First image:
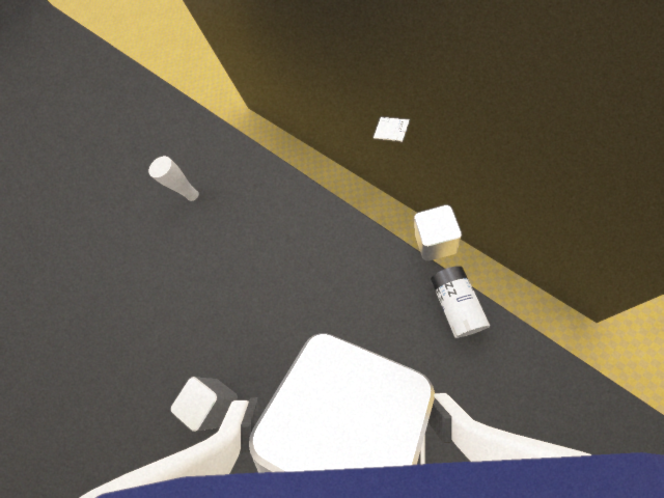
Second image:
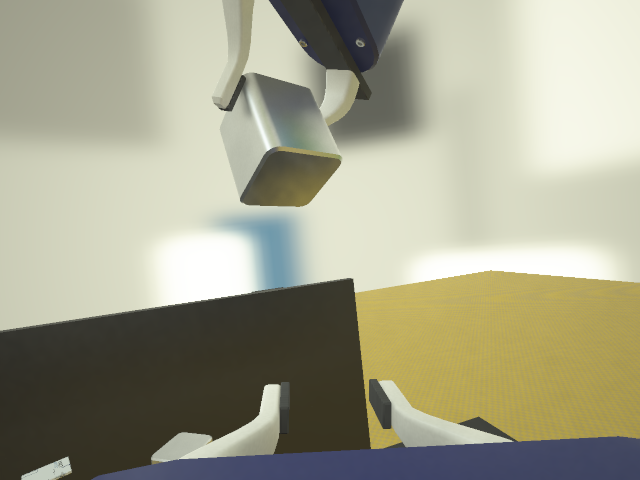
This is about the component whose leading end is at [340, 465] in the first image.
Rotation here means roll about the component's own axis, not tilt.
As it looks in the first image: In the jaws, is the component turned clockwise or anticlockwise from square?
clockwise
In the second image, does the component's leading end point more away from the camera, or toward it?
toward
